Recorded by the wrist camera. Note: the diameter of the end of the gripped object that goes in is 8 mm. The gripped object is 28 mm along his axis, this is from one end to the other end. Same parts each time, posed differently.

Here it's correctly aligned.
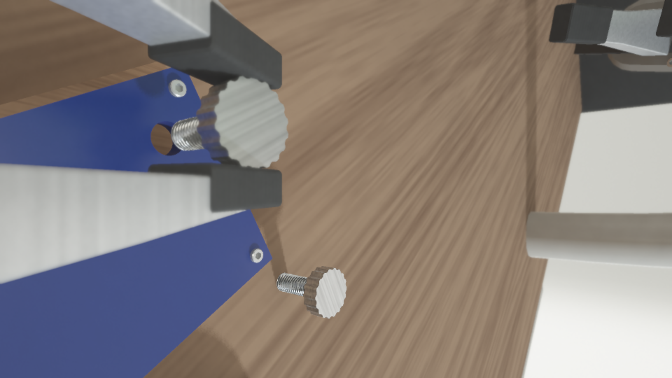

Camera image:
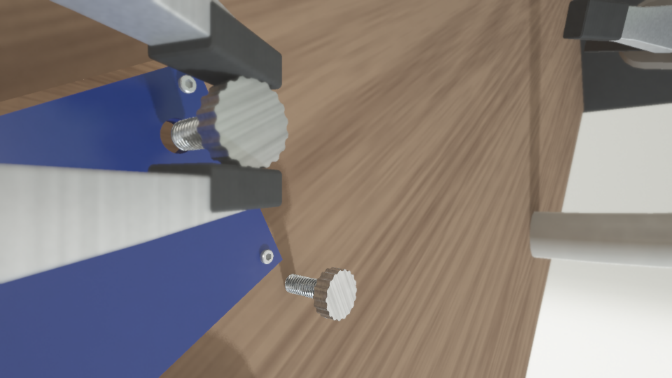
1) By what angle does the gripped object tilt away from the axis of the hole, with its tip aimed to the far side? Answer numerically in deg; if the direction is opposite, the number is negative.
0
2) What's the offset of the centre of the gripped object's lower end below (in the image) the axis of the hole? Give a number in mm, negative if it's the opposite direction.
0
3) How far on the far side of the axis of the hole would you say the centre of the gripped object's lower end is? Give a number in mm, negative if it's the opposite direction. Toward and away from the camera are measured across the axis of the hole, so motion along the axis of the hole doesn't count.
0
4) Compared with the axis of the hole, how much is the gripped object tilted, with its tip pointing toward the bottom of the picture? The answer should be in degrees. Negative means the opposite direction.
0

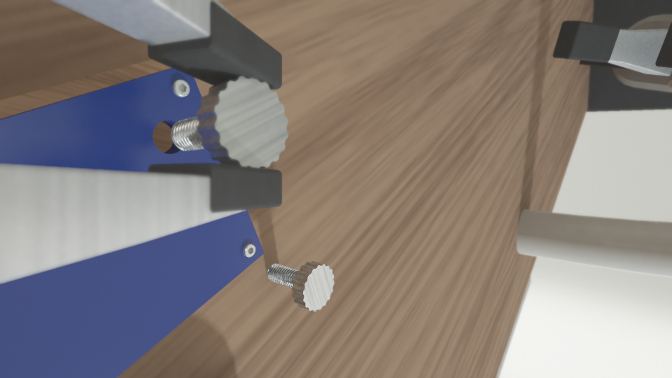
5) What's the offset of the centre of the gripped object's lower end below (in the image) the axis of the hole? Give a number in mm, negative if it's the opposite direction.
0
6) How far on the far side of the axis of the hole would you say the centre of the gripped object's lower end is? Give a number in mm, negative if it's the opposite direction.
-2
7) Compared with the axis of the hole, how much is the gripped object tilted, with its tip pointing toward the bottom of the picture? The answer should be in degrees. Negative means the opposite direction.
+5

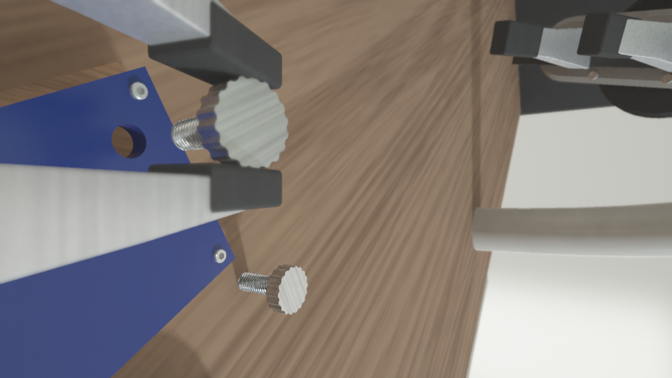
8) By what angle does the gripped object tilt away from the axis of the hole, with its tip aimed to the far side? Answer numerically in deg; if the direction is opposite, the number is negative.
+7
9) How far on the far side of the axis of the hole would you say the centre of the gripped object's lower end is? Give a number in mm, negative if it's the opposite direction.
+5
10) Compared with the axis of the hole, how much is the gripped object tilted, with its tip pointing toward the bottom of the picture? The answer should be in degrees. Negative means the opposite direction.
+1

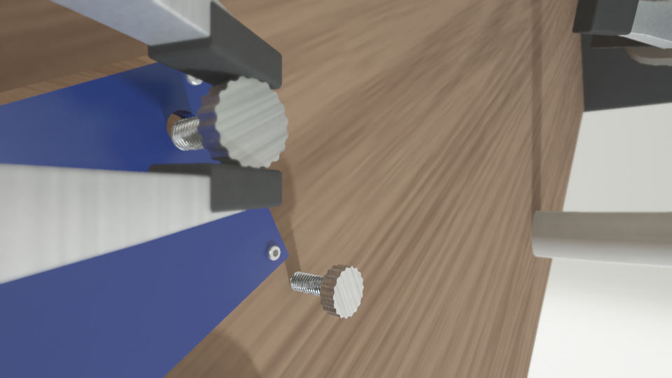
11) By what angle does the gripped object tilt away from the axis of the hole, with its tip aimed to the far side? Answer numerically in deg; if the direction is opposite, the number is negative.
0
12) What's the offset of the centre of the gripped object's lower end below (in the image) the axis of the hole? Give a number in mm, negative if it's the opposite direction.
+2
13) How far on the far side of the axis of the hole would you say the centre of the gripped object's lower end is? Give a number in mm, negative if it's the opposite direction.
-1
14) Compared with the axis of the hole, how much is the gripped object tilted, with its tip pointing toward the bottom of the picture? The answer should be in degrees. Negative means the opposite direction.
0

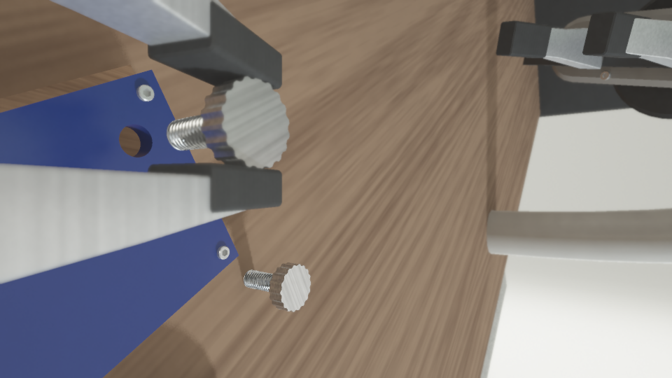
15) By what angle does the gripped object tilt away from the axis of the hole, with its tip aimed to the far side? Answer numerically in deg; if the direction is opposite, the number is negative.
0
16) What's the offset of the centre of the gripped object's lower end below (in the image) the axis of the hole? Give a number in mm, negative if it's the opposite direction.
0
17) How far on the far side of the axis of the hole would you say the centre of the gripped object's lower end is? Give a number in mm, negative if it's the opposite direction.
0
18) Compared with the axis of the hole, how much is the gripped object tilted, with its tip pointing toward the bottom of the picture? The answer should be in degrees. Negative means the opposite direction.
0

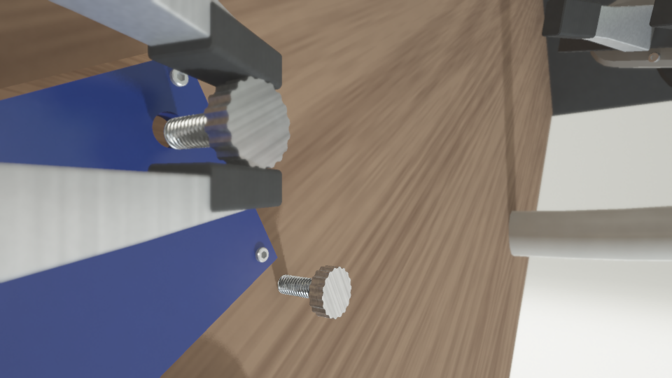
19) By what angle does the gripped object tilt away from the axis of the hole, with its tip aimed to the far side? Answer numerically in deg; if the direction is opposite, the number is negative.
-4
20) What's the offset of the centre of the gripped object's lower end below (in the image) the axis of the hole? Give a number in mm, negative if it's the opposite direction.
+1
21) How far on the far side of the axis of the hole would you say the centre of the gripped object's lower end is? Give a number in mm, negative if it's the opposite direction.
-1
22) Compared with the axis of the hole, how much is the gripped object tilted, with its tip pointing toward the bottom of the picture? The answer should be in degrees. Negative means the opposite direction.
-3

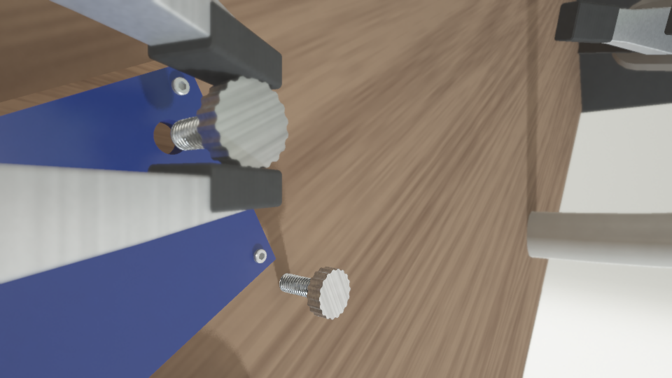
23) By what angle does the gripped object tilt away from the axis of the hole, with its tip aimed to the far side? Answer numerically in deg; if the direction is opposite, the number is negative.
0
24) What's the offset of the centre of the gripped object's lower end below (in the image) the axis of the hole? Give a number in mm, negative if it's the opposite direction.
0
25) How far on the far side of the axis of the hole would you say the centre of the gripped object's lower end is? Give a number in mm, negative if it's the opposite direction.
0
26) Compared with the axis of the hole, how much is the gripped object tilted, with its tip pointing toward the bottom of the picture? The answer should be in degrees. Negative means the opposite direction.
0
